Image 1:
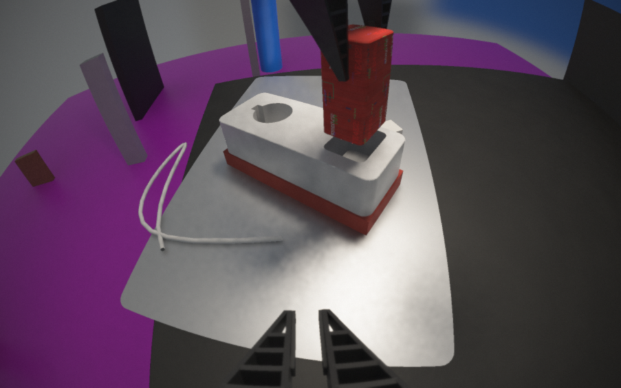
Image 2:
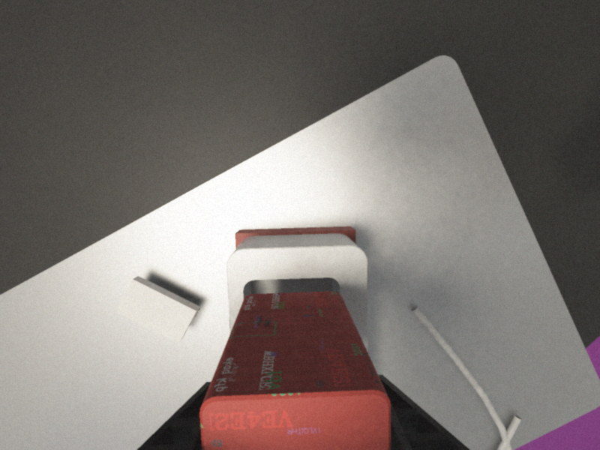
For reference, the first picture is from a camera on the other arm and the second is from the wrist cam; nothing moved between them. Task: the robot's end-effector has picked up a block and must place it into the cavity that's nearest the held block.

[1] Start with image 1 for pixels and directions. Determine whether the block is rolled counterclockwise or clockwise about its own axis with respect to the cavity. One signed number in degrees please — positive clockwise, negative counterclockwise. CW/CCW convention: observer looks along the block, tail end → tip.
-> 0
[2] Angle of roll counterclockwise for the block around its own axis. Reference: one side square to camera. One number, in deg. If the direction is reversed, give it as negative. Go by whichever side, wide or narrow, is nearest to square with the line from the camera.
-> -27
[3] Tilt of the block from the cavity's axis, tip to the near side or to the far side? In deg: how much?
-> 0°
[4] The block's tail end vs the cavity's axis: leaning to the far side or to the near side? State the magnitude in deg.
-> 0°
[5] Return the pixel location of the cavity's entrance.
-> (356, 140)
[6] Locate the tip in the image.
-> (355, 126)
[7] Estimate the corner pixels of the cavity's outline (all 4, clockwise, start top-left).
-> (321, 147), (350, 121), (388, 134), (362, 164)
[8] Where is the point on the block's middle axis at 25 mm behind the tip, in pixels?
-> (356, 102)
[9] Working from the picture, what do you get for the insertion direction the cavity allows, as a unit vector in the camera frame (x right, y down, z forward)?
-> [0.06, 0.69, 0.73]
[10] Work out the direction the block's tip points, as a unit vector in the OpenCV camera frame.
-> [0.06, 0.69, 0.72]
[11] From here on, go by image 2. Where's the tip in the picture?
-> (293, 328)
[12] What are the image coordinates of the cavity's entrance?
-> (292, 315)
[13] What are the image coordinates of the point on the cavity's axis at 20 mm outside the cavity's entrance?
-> (292, 330)
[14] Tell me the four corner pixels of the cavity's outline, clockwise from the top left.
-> (242, 280), (340, 277), (340, 349), (245, 353)
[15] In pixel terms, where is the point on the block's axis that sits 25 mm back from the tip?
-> (294, 351)
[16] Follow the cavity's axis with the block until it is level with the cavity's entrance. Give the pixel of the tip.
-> (293, 317)
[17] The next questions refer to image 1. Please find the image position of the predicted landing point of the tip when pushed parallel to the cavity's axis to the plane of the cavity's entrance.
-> (355, 140)
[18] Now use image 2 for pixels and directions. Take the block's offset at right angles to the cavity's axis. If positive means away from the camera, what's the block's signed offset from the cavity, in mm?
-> +1.0 mm
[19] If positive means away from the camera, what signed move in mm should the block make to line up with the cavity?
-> -1.0 mm
